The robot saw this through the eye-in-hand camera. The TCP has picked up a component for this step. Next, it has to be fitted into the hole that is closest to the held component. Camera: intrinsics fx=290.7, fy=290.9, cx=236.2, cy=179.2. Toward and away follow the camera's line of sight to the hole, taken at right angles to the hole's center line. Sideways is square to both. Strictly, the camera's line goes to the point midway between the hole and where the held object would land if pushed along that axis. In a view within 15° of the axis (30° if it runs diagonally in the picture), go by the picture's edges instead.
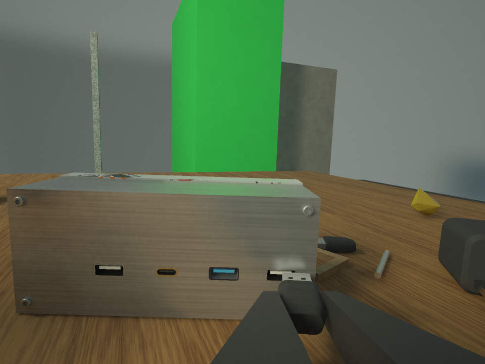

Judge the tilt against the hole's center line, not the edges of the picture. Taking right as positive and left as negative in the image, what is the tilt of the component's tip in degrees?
6°

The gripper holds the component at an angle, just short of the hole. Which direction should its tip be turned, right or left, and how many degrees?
Left, 6 degrees

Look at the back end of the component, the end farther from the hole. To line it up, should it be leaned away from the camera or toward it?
Away

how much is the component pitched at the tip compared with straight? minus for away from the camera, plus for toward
-3°

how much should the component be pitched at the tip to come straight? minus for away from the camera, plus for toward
+3°

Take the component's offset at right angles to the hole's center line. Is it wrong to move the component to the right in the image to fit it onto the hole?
Yes
